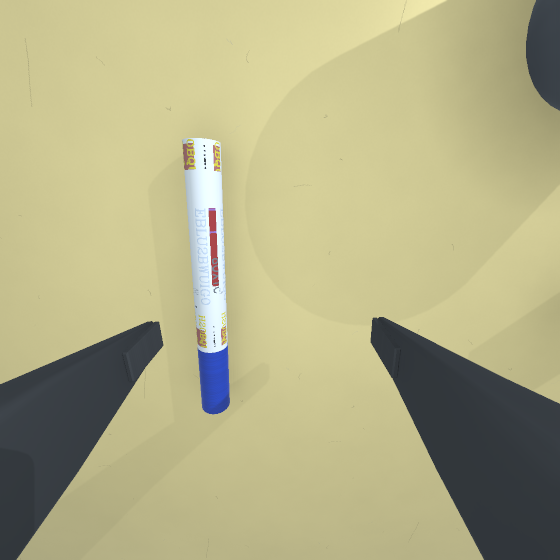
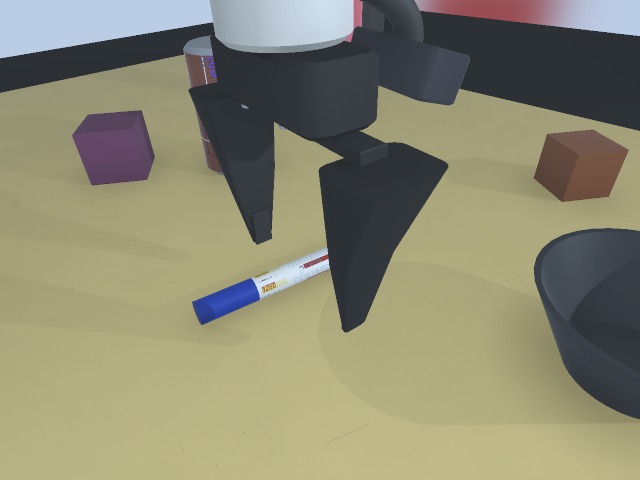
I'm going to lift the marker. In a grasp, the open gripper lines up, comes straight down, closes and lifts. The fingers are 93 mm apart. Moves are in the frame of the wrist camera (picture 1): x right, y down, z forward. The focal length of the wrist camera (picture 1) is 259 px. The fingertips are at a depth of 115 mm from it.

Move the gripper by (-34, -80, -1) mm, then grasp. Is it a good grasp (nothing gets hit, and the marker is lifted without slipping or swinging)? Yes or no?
Yes

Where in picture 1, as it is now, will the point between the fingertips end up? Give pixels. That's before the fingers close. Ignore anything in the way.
(187, 149)

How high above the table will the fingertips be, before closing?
8 mm

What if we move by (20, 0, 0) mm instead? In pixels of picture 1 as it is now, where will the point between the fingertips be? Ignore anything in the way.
(311, 331)

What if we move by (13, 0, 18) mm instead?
(291, 324)

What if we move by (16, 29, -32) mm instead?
(310, 442)

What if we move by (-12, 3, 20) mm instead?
(243, 330)
